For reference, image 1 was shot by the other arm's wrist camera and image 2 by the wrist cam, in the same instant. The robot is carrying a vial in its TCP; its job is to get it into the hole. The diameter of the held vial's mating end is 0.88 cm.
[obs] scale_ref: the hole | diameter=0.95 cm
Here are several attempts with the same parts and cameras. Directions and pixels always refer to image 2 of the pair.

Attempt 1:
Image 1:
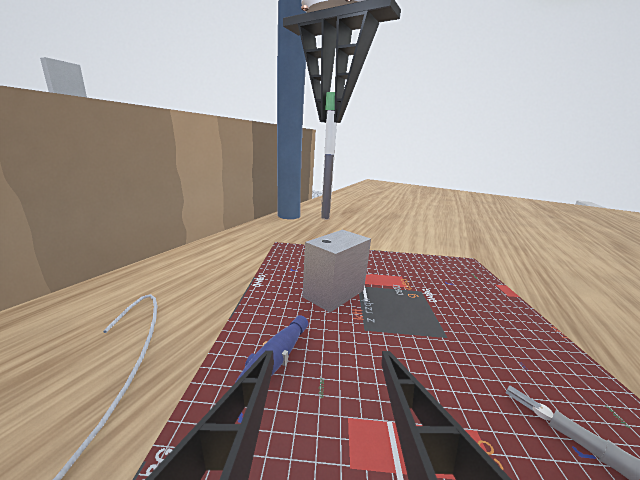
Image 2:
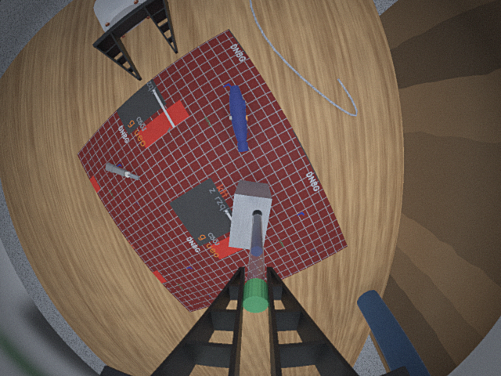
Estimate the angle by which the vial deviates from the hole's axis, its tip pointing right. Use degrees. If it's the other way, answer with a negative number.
1

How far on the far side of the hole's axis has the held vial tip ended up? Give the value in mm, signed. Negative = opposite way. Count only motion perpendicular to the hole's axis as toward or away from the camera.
-6.4

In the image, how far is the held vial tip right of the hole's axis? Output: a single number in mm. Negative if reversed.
-0.1

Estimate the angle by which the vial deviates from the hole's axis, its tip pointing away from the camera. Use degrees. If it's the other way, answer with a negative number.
2

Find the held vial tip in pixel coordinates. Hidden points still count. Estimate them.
(257, 218)

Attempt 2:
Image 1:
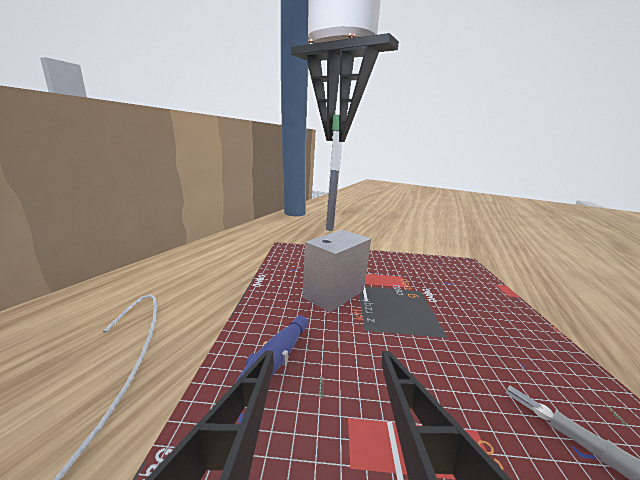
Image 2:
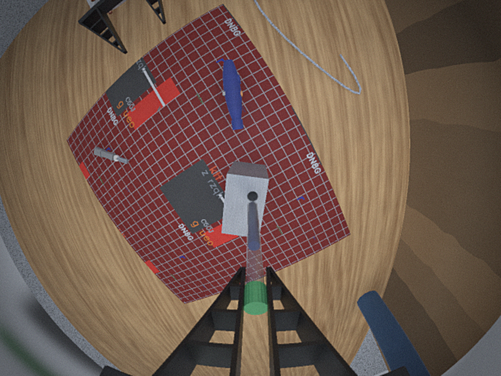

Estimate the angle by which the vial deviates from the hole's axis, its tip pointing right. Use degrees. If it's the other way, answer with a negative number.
-2

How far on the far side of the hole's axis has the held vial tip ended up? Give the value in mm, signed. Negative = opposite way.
3.8

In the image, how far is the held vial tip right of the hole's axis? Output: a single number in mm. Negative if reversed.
0.1

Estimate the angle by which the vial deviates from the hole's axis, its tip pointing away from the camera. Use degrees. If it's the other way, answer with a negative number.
-3

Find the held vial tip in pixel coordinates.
(252, 204)
